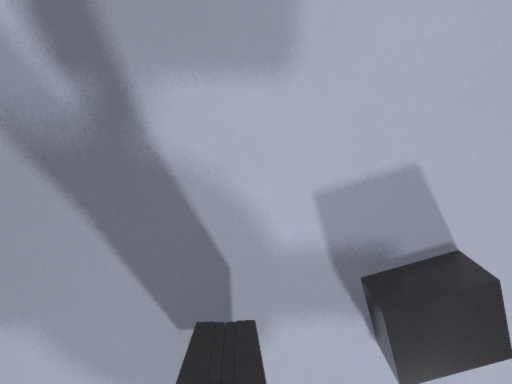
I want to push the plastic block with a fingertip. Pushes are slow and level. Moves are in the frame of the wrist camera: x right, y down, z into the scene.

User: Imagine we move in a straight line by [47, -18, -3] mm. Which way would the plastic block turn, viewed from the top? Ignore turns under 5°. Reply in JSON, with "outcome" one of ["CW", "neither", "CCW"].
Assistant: {"outcome": "CW"}

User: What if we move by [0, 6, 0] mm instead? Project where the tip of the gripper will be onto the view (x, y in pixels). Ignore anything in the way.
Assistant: [227, 373]
